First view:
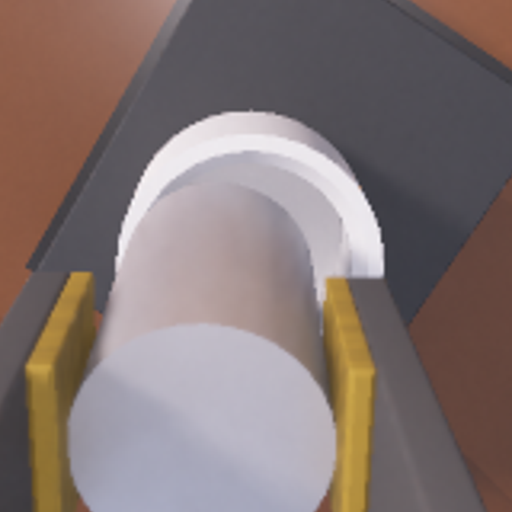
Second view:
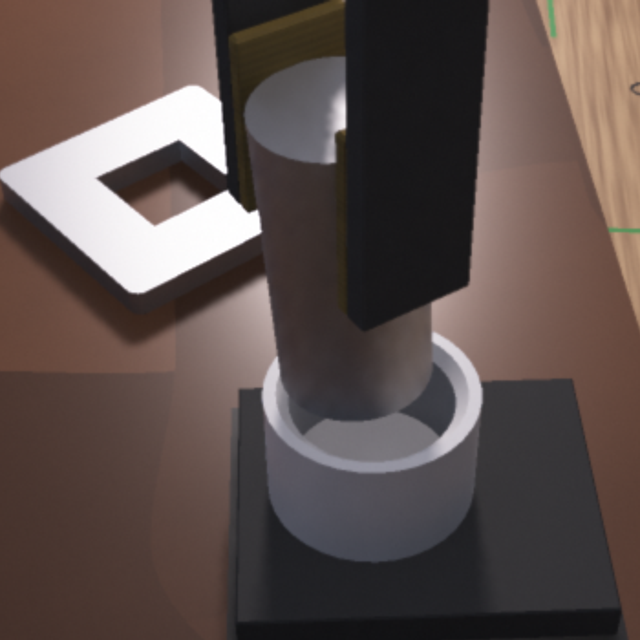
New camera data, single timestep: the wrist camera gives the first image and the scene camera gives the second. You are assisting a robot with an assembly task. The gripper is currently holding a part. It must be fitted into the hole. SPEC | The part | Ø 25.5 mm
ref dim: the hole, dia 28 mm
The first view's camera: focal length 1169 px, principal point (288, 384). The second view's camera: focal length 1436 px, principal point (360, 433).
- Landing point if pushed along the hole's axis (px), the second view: (356, 376)
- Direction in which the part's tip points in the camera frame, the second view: [0.06, 0.67, 0.74]
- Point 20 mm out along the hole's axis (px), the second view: (373, 300)
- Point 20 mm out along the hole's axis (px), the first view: (252, 311)
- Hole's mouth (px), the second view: (372, 391)
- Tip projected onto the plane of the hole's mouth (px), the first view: (218, 270)
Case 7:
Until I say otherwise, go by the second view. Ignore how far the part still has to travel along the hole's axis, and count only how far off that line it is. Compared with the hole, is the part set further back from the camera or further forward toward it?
Further back
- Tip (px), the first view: (218, 275)
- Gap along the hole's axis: 2.5 mm
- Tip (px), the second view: (356, 365)
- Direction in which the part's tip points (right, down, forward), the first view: [-0.02, -0.41, 0.91]
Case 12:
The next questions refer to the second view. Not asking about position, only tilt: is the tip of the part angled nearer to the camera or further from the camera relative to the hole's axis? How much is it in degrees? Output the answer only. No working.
Further, 1 deg
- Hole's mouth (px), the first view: (250, 268)
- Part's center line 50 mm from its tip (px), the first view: (202, 445)
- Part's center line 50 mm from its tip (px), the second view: (335, 113)
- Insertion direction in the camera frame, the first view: [-0.04, -0.35, 0.93]
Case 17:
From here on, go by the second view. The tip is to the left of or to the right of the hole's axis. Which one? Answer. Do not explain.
Left
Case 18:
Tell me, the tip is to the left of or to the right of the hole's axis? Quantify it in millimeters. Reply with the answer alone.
Left, 2.7 mm
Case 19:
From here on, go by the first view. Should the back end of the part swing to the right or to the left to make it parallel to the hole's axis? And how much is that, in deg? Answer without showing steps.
Right, 1 deg
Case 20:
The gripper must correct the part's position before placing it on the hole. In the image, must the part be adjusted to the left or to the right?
To the right
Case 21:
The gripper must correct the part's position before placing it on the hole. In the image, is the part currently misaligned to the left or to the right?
To the left
